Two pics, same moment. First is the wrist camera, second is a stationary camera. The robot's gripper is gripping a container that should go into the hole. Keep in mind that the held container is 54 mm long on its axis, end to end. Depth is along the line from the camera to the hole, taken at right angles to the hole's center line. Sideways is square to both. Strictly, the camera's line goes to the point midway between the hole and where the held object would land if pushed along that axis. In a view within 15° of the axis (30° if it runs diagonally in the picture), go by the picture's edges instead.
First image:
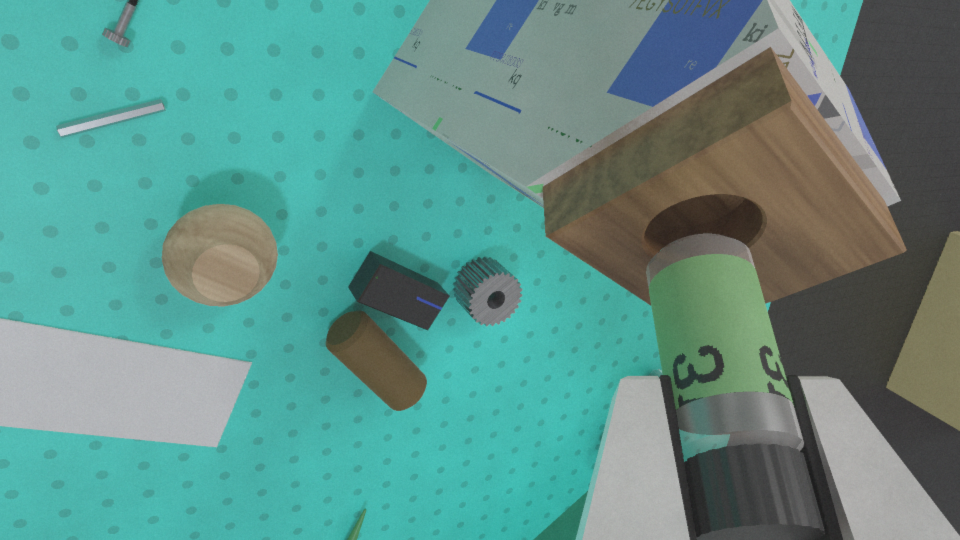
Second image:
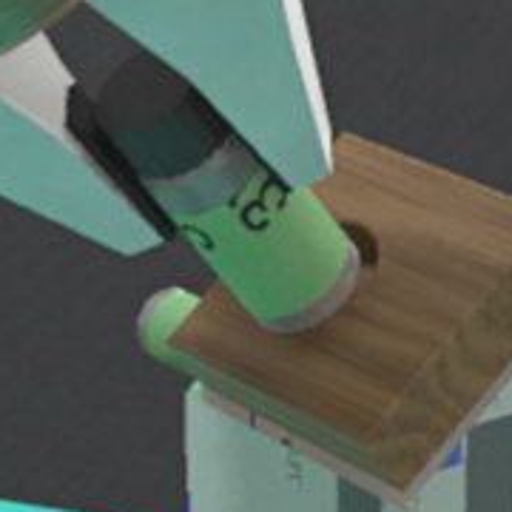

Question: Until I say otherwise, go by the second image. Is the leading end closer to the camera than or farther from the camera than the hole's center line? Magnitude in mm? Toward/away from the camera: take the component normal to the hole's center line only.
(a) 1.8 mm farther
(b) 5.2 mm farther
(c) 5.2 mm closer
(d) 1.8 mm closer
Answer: c
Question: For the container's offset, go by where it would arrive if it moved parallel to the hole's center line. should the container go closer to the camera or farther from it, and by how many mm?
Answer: farther from the camera, 5.2 mm
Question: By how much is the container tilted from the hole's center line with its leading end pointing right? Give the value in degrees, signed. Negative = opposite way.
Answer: 0.0
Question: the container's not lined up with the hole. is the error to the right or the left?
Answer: to the left
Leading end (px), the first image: (695, 257)
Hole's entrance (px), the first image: (702, 233)
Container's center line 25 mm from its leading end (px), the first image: (720, 368)
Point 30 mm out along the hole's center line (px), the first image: (734, 370)
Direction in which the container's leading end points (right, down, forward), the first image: [0.01, -0.83, 0.56]
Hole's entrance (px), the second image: (318, 273)
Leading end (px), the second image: (312, 291)
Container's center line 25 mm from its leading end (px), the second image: (238, 200)
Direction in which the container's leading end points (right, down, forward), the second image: [0.53, 0.61, 0.58]
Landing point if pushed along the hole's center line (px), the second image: (317, 298)
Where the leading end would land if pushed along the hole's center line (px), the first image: (694, 250)
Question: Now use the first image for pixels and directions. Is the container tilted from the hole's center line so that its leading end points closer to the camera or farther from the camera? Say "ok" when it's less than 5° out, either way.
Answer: ok
